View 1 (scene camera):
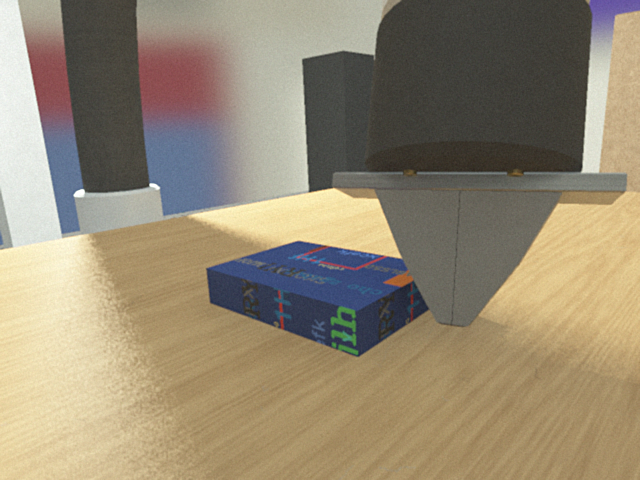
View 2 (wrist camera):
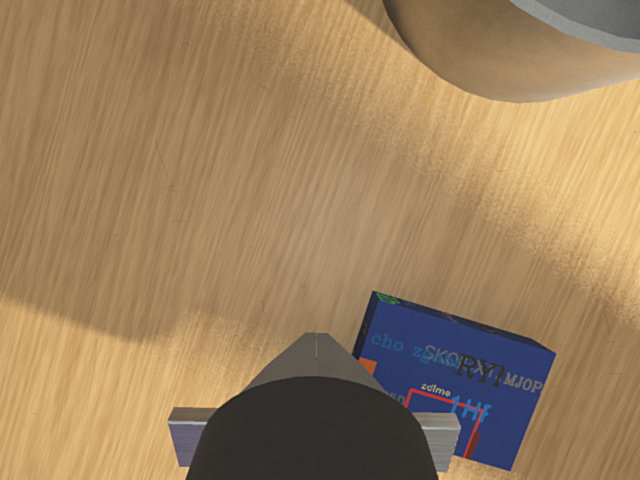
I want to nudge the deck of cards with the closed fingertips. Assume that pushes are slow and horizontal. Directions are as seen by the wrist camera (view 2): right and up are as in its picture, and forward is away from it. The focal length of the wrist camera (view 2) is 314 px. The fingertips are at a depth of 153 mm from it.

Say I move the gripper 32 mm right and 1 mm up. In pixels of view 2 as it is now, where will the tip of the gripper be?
[382, 336]

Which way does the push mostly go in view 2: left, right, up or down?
right

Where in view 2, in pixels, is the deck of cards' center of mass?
[439, 378]

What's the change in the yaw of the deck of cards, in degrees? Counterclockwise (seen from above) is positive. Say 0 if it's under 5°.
-8

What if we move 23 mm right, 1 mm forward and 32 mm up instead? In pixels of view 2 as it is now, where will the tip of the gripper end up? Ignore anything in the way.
[362, 274]
